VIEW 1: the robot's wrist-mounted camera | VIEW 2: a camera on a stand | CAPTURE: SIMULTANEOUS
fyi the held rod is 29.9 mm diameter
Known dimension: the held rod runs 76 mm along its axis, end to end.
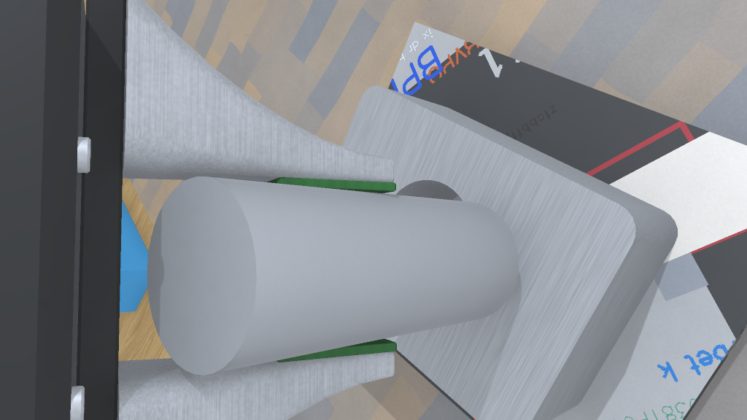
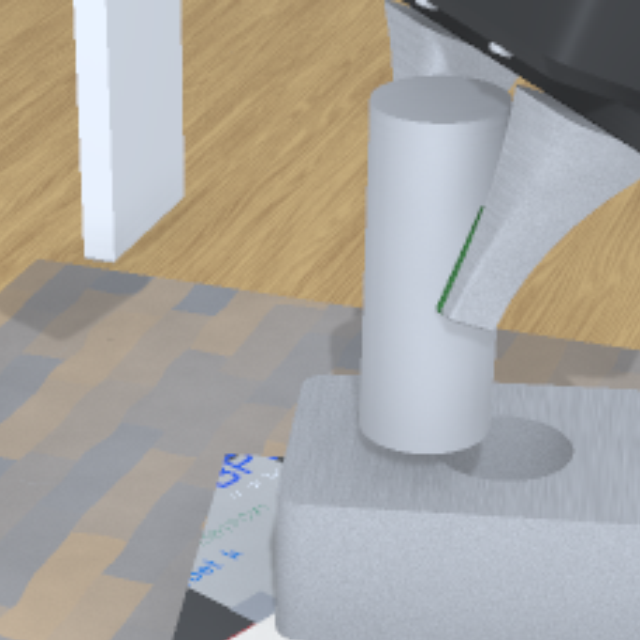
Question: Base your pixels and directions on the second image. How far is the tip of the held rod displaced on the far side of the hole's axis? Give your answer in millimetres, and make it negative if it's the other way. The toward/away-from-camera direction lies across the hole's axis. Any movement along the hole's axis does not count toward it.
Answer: -2.8

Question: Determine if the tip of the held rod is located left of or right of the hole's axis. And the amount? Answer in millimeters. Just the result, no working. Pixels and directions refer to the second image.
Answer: left, 18.3 mm

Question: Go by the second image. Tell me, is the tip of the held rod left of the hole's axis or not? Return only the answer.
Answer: yes
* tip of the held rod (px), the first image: (464, 260)
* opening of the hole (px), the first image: (423, 236)
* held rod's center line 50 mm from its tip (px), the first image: (320, 268)
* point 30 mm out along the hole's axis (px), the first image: (351, 235)
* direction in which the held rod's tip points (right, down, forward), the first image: [0.66, 0.04, 0.75]
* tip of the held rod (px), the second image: (424, 423)
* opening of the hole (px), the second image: (503, 447)
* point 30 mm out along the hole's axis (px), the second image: (512, 328)
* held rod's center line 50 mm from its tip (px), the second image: (434, 216)
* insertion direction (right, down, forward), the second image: [0.03, 0.83, 0.56]
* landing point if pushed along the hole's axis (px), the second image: (423, 449)
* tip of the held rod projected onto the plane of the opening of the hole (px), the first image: (478, 259)
